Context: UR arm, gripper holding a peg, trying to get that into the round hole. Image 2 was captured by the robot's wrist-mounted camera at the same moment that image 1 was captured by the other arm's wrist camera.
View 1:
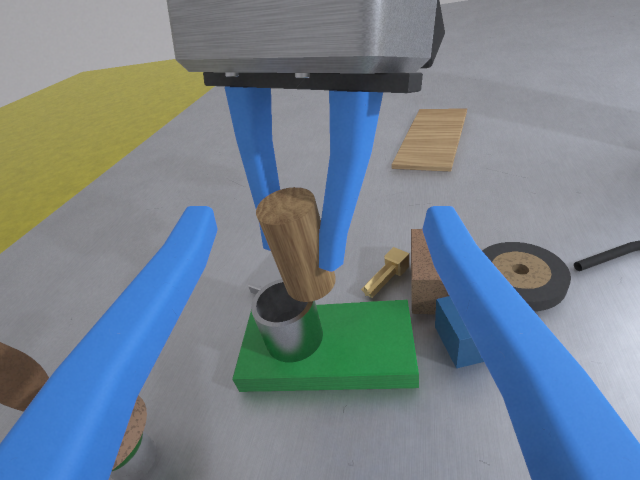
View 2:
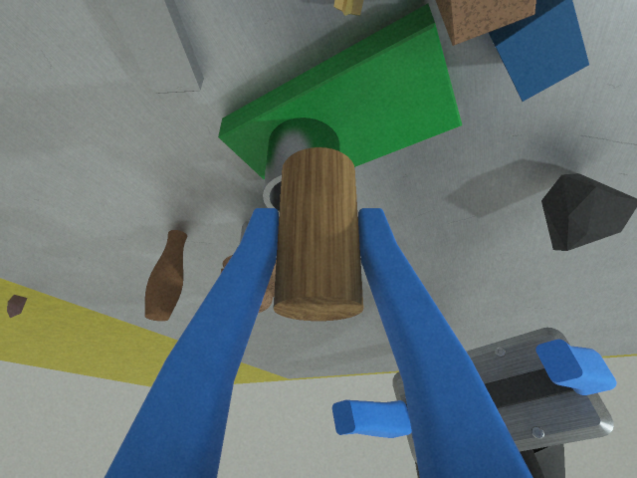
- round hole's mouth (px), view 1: (282, 300)
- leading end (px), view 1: (310, 281)
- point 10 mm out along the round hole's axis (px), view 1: (277, 287)
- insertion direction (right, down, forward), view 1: [0.16, 0.77, 0.62]
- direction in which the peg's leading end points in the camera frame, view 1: [0.20, 0.73, 0.65]
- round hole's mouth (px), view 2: (302, 199)
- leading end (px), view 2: (318, 172)
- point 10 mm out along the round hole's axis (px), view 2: (302, 219)
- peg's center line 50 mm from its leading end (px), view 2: (318, 307)
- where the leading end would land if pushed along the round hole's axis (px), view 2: (318, 170)
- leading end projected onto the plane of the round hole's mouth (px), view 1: (311, 283)
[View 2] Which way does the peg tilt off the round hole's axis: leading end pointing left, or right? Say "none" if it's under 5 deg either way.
none
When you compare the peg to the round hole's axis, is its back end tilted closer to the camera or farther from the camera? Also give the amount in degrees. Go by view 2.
farther, 4 deg
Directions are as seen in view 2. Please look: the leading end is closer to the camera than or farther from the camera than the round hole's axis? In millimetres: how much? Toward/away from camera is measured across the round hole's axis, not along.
closer, 16.9 mm
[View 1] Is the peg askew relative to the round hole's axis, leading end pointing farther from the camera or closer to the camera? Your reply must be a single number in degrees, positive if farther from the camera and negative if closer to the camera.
3
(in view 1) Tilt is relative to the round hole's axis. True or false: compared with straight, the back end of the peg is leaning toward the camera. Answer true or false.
true
